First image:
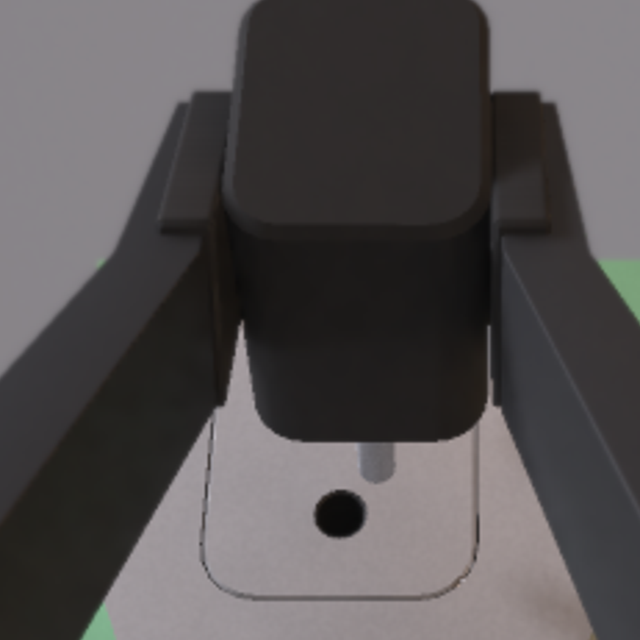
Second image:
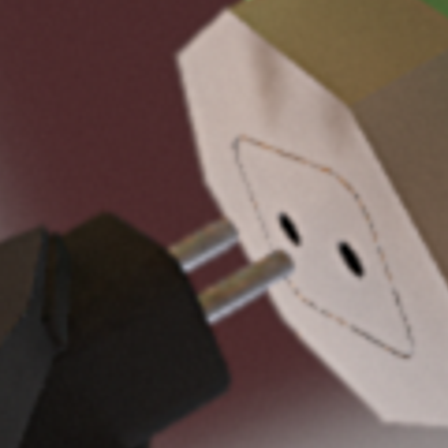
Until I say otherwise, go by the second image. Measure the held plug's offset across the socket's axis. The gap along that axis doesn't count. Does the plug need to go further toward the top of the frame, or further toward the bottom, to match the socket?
Further toward the bottom

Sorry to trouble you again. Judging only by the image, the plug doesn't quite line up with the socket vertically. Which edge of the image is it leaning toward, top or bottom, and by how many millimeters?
Top, 5 mm

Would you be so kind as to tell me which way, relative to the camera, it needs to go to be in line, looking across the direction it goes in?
Away from the camera

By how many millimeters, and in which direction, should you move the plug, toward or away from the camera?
1 mm away from the camera

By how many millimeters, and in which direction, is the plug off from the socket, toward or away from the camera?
1 mm toward the camera
